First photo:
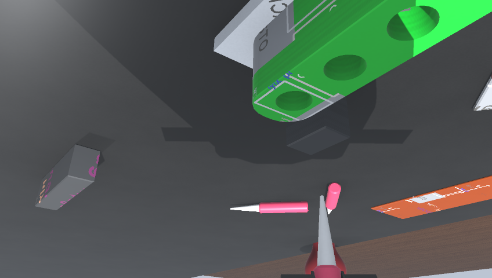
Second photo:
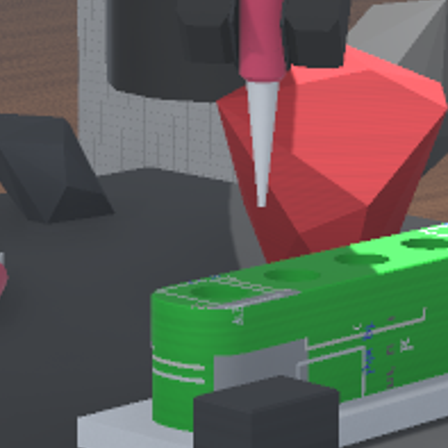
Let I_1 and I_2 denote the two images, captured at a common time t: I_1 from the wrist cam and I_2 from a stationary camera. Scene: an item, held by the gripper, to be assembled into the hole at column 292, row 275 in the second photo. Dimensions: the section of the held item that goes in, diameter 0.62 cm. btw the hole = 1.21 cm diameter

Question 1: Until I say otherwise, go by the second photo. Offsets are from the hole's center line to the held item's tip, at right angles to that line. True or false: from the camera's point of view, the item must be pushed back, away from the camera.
True

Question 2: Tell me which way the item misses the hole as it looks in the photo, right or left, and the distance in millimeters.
Left, 6.2 millimeters

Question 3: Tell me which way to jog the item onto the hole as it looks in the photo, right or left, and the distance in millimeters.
Right, 6.2 millimeters
